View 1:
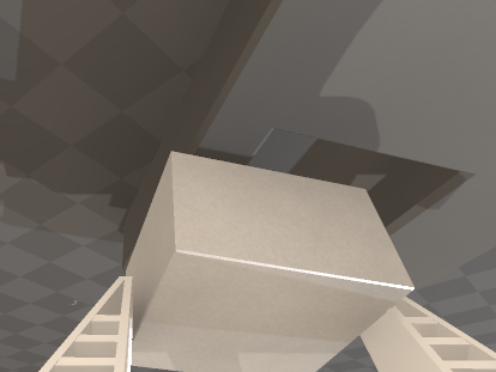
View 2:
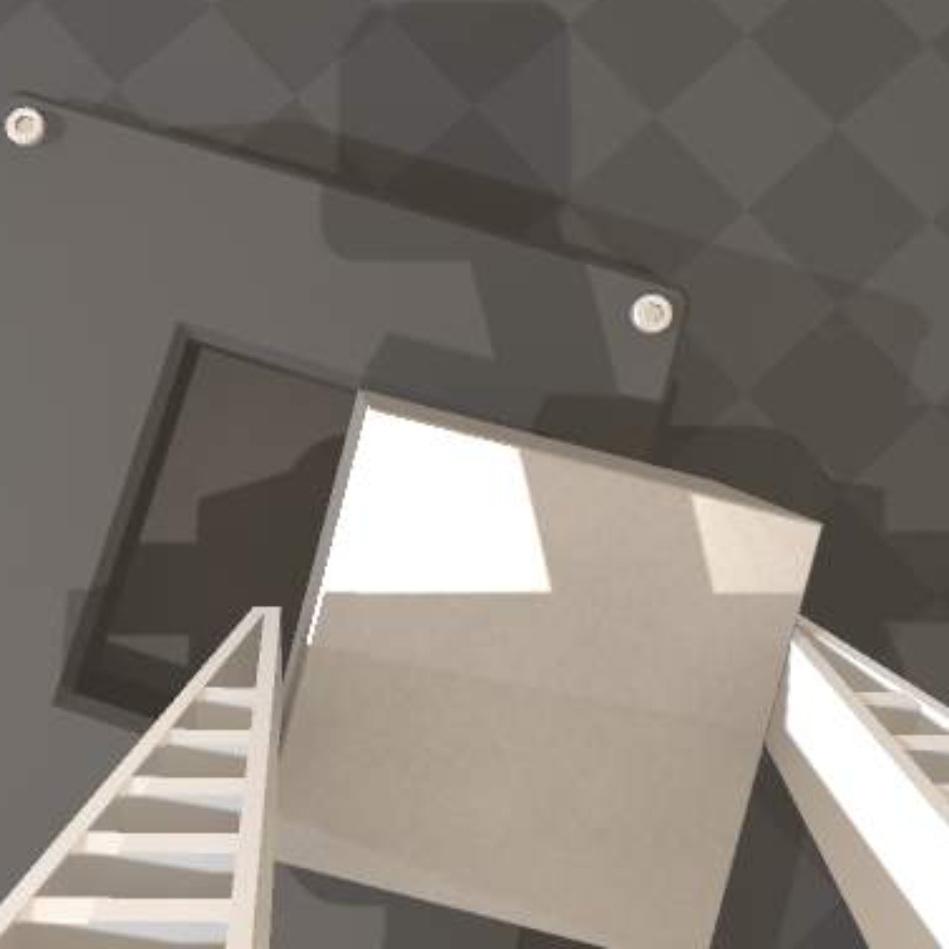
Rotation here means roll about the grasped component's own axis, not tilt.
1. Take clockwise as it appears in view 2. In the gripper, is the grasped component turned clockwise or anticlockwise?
Clockwise
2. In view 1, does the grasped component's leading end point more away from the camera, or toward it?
Away
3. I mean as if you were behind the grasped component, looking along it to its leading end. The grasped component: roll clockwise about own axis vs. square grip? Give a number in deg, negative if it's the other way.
+14
